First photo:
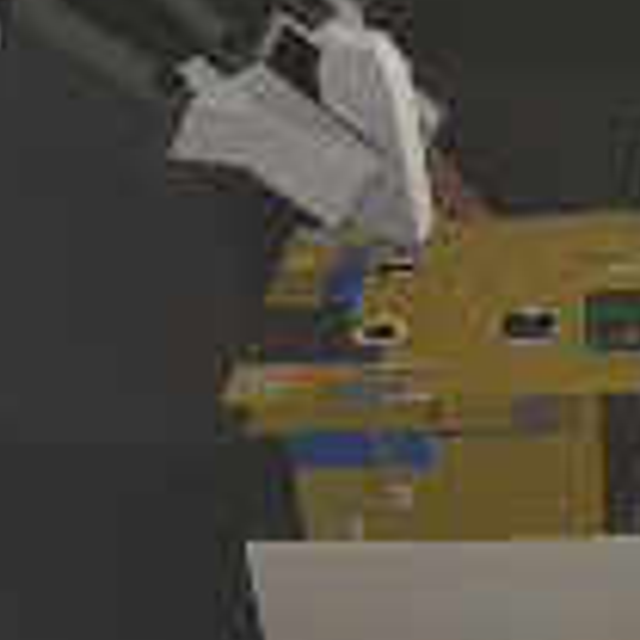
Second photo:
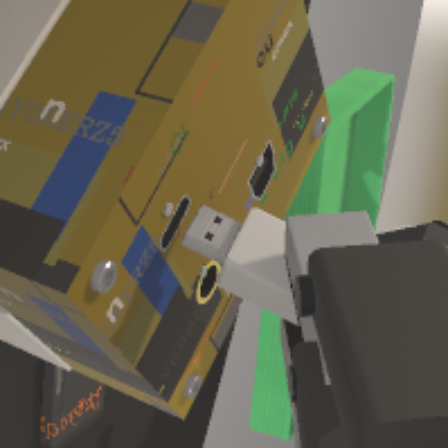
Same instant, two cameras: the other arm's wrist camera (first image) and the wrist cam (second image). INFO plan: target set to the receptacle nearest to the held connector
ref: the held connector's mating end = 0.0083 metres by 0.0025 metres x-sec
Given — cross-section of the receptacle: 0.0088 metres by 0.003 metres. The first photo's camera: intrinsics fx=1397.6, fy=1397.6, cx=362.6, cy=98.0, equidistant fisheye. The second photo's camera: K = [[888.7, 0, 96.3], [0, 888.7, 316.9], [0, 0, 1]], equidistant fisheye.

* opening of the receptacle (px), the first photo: x=396, y=268
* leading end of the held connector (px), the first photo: x=398, y=254
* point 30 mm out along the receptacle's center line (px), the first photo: x=375, y=99
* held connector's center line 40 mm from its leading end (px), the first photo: x=361, y=67
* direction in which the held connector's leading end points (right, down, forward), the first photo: [0.15, 0.76, 0.63]
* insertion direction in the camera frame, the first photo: [0.12, 0.94, 0.33]
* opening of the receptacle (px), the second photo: x=174, y=222
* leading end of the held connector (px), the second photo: x=191, y=223
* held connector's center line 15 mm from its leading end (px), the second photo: x=282, y=268
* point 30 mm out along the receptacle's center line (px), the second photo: x=362, y=288
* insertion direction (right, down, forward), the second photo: [-0.82, -0.34, 0.47]
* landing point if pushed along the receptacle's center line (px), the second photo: x=176, y=219
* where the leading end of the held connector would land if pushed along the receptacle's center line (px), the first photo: x=400, y=268
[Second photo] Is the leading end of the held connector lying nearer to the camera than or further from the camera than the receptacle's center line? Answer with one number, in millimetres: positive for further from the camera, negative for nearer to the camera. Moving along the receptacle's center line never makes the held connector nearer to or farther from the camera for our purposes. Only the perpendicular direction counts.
0.2
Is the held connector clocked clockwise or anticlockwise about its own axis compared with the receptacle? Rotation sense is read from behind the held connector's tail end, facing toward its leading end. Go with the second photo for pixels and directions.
clockwise
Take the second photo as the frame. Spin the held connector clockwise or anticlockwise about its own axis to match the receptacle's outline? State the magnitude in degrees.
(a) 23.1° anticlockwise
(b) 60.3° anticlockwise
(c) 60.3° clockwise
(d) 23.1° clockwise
a
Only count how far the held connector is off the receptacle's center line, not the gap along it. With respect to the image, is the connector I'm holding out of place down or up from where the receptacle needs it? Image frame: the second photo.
up
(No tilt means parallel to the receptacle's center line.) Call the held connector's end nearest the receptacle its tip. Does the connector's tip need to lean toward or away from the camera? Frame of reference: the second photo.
It needs to lean away from the camera.
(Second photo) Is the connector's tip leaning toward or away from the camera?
It's leaning toward the camera.
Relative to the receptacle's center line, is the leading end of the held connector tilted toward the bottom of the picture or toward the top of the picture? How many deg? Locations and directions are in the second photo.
up, 6.8°
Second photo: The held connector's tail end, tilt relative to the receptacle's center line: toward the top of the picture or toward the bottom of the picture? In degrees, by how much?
down, 6.8°
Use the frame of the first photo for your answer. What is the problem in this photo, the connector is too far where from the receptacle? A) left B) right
B
